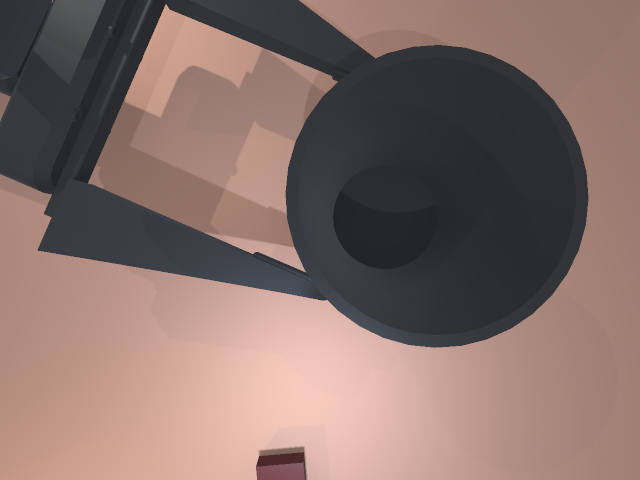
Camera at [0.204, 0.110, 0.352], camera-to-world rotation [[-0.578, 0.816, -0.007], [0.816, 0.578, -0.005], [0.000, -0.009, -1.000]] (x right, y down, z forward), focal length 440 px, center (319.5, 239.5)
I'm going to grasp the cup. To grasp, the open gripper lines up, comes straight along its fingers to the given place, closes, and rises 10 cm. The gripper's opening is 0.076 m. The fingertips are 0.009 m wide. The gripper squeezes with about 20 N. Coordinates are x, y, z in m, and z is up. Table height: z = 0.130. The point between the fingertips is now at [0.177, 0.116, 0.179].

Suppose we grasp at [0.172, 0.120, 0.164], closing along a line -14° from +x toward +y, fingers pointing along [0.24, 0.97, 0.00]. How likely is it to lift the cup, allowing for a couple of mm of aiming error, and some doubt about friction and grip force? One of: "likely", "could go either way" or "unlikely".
likely
